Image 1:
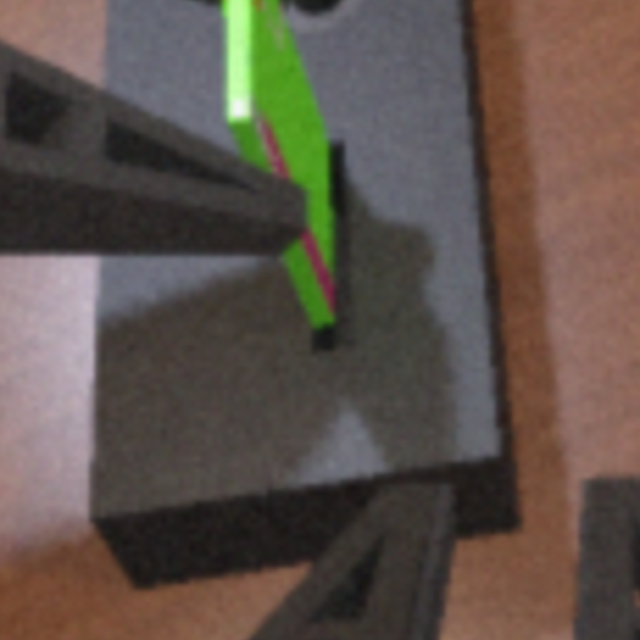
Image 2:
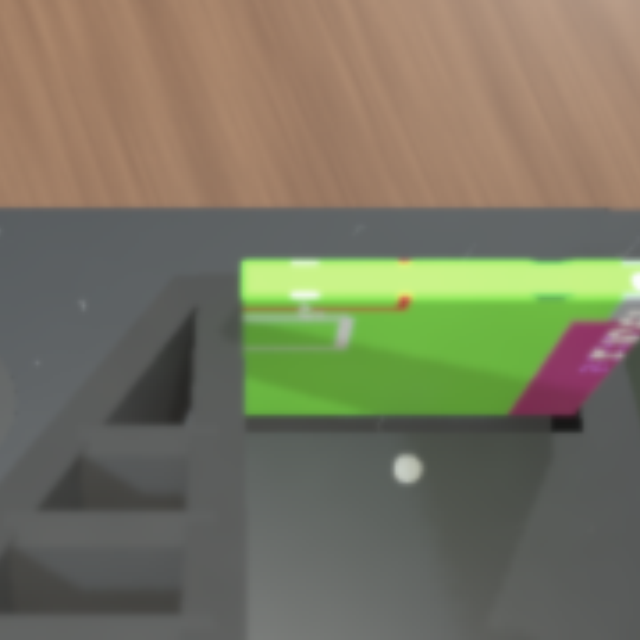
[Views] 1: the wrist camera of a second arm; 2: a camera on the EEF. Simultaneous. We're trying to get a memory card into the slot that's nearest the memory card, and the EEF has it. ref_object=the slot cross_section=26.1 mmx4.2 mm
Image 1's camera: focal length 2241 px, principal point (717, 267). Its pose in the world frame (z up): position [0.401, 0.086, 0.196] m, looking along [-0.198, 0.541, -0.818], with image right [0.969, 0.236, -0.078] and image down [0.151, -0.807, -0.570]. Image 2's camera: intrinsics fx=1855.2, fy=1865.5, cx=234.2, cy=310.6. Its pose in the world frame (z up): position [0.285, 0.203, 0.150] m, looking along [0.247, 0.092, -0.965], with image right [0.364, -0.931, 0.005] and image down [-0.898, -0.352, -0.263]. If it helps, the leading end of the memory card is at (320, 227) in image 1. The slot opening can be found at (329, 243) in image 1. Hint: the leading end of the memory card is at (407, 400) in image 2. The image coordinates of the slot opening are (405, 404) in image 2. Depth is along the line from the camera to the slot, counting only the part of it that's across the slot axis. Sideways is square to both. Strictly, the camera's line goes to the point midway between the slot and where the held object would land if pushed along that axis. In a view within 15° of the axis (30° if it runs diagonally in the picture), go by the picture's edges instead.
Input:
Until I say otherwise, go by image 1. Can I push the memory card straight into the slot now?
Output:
Yes. It's lined up and straight, so guide it straight in.
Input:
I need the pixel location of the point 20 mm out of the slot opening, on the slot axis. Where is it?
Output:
(282, 119)
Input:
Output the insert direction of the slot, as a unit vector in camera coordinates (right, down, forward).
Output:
[0.08, 0.57, 0.82]
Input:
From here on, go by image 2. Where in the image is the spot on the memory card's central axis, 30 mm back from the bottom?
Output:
(454, 288)
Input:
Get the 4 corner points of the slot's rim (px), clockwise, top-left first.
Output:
(229, 376), (580, 376), (582, 432), (229, 431)
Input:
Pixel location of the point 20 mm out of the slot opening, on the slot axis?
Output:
(435, 336)
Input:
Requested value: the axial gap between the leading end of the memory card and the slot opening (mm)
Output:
2.6 mm
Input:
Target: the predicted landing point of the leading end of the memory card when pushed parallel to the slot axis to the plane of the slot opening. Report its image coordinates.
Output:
(403, 408)
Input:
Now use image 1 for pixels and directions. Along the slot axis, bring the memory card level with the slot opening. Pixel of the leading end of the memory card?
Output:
(326, 242)
